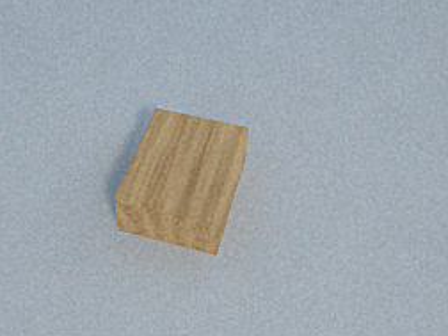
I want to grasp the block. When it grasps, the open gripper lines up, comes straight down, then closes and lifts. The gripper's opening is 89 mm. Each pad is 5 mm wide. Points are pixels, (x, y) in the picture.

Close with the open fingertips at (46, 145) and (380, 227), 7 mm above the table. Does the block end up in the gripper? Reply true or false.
true
